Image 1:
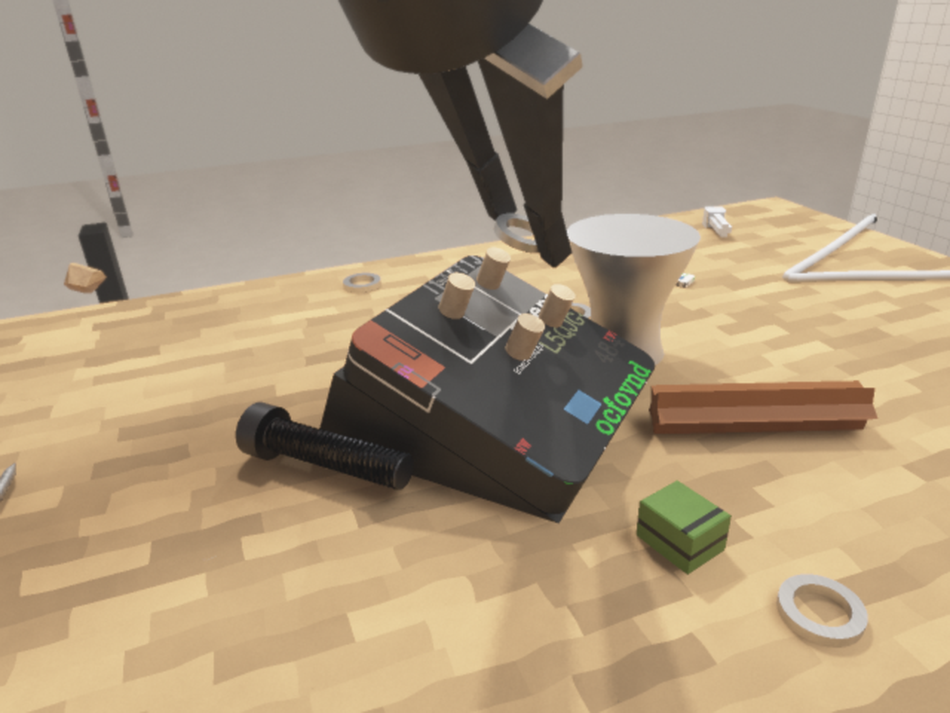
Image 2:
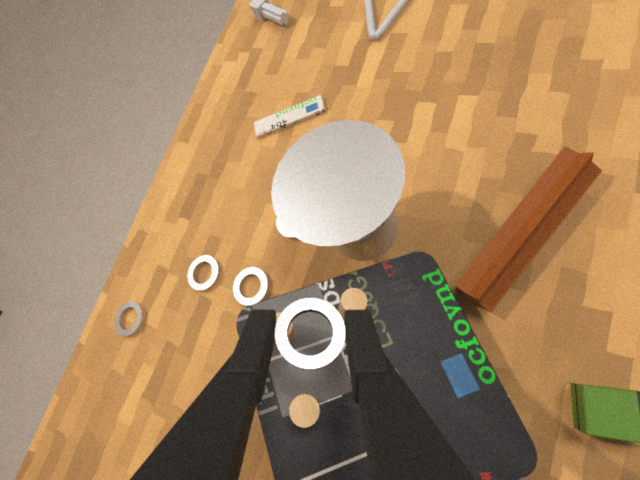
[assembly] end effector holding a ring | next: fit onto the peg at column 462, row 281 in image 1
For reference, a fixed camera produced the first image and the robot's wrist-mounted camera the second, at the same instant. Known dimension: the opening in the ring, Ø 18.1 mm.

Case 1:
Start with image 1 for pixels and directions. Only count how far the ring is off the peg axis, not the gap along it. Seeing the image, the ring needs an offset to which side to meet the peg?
The left
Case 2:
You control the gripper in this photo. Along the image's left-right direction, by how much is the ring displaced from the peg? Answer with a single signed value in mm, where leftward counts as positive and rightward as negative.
-18.3 mm
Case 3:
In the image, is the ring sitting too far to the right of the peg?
Yes
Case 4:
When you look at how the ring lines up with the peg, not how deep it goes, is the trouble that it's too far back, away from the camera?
Yes
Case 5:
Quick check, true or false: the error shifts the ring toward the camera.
False
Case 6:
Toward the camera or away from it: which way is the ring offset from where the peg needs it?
Away
